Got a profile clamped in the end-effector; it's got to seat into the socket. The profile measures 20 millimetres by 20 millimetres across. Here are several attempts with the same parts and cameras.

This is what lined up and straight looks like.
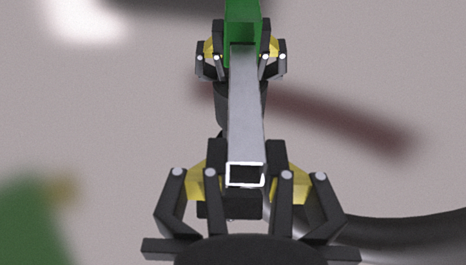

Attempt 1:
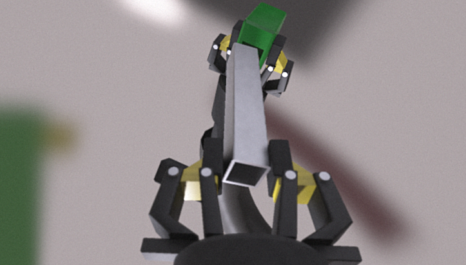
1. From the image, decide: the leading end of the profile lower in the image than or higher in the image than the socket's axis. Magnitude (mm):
Higher, 10.1 mm
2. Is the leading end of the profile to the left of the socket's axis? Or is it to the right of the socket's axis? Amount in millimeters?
Right, 0.4 mm
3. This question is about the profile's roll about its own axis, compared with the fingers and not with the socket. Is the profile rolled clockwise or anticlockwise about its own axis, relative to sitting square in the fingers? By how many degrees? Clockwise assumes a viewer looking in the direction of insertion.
Clockwise, 16 degrees
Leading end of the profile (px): (242, 57)
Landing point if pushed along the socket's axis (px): (250, 44)

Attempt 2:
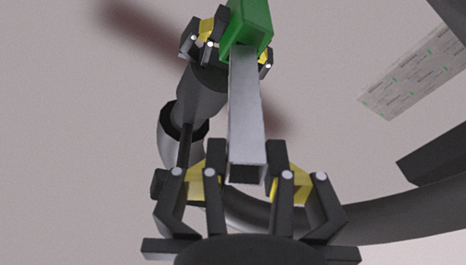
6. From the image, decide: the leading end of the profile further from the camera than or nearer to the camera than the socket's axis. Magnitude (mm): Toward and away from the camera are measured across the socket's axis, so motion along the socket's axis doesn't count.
Nearer, 1.7 mm
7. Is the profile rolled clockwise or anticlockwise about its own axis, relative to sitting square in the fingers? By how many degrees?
Clockwise, 3 degrees
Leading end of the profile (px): (242, 57)
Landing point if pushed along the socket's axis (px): (241, 53)

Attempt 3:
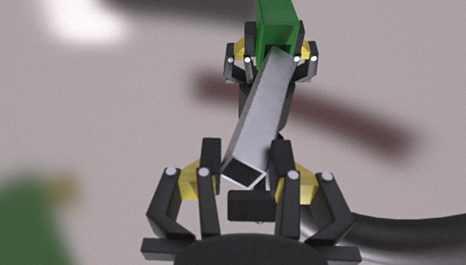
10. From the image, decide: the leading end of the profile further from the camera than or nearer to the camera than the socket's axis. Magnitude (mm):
Further, 0.1 mm
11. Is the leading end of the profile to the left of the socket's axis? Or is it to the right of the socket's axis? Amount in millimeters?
0.0 mm
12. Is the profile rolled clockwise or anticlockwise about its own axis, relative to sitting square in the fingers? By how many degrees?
Clockwise, 23 degrees
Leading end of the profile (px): (277, 61)
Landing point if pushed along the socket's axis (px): (276, 56)

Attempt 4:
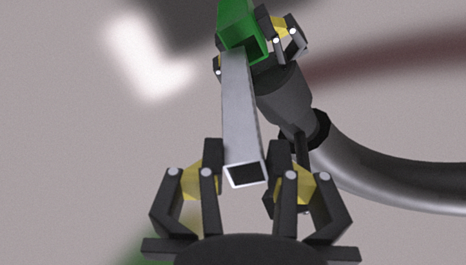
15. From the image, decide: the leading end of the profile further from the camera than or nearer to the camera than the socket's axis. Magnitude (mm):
Further, 2.8 mm
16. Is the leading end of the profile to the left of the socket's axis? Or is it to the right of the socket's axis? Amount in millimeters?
Left, 10.8 mm
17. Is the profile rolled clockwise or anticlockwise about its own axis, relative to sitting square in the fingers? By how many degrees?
Anticlockwise, 17 degrees
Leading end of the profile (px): (235, 60)
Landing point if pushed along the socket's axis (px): (234, 56)
